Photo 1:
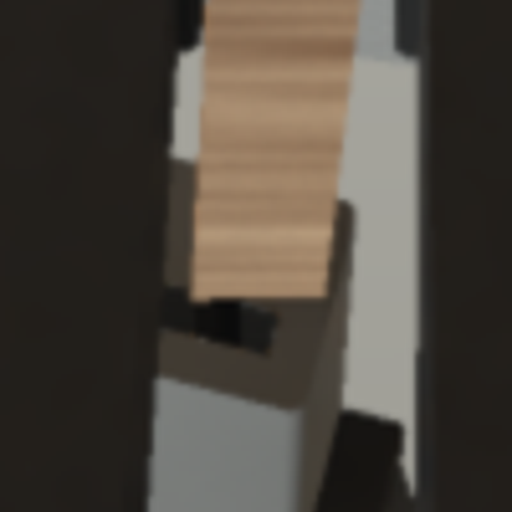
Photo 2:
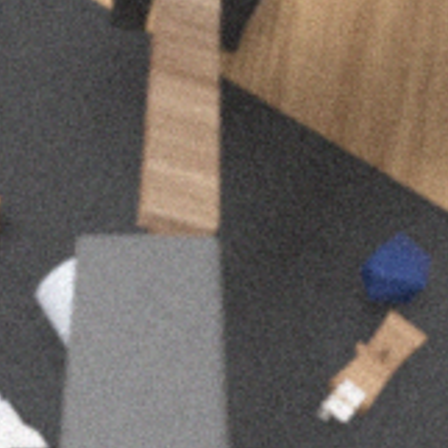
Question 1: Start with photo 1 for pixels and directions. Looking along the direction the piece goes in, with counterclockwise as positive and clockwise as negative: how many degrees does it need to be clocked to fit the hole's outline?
-17°

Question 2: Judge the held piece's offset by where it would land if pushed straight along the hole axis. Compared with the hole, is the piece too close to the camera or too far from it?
Too close

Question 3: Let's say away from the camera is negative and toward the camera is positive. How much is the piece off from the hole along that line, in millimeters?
+1 mm

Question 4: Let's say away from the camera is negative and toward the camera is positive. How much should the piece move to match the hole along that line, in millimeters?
-1 mm

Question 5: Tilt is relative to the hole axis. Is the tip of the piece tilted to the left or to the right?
The tip is tilted to the left.

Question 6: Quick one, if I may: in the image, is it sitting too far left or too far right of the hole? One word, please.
right
